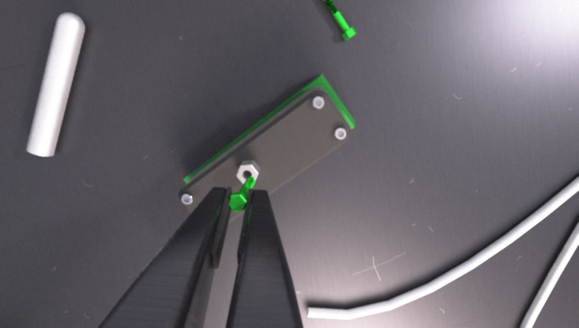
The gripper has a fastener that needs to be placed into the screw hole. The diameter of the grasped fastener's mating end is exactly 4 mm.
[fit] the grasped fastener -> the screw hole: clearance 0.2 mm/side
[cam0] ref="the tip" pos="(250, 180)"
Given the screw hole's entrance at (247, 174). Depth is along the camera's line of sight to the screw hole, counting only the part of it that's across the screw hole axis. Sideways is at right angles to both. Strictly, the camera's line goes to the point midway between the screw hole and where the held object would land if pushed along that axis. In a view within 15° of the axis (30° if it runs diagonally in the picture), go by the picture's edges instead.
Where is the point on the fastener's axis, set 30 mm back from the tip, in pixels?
(237, 203)
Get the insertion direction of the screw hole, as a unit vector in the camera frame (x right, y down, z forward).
[0.03, -0.28, 0.96]
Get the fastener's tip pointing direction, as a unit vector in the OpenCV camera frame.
[0.06, -0.24, 0.97]
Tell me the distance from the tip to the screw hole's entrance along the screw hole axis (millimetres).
10.3 mm
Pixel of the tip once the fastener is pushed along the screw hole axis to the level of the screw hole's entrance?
(253, 173)
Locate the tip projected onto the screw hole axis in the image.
(243, 181)
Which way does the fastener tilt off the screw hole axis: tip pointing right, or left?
Right
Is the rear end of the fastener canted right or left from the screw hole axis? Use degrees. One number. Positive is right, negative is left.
-2.6
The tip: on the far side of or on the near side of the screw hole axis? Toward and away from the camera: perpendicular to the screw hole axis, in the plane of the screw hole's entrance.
Near side
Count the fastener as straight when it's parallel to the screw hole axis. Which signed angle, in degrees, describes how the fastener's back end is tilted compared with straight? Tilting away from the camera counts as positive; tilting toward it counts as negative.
-1.6°
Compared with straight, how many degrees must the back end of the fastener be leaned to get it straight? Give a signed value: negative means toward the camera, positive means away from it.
+1.6°
